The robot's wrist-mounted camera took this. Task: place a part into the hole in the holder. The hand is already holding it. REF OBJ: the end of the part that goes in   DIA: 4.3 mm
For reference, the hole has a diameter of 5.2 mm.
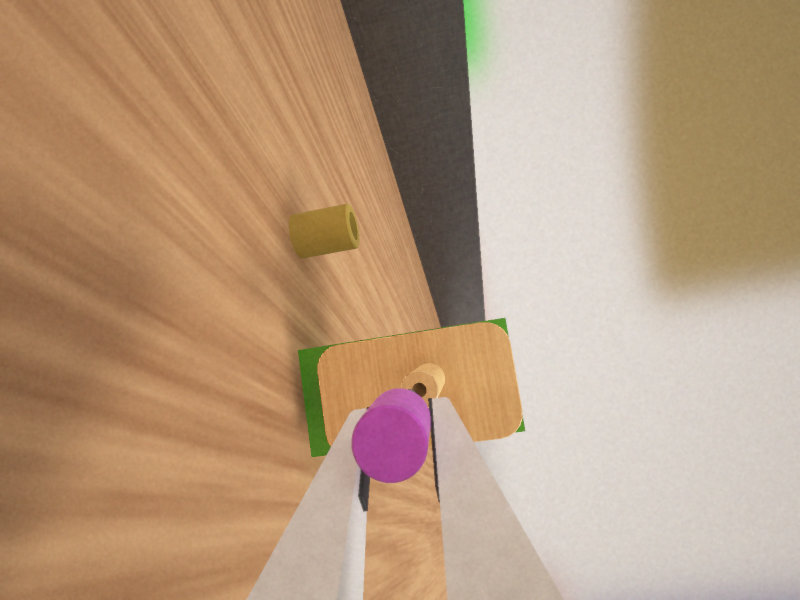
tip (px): (409, 395)
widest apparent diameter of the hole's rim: 15 px
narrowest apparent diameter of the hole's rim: 15 px
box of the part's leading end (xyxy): [403, 389, 416, 402]
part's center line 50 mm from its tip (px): (391, 438)
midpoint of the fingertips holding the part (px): (400, 409)
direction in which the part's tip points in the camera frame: [0.09, 0.04, 0.99]
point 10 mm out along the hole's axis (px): (415, 393)
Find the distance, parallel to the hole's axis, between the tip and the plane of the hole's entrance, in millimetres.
Hard to tell when looking along the axis: roughly 0 to 16 mm. A side view would help.
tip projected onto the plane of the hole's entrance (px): (414, 390)
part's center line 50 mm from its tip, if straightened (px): (378, 428)
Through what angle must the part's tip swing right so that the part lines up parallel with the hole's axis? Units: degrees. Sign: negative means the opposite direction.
3.2
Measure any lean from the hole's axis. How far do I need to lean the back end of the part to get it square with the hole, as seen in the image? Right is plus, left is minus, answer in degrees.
-3.2°
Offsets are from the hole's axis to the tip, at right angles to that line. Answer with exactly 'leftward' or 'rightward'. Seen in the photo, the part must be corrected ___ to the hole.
rightward
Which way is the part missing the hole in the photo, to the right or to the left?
It's missing it to the left.
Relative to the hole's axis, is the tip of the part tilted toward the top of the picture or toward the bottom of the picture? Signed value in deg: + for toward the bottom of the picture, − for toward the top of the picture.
-2.1
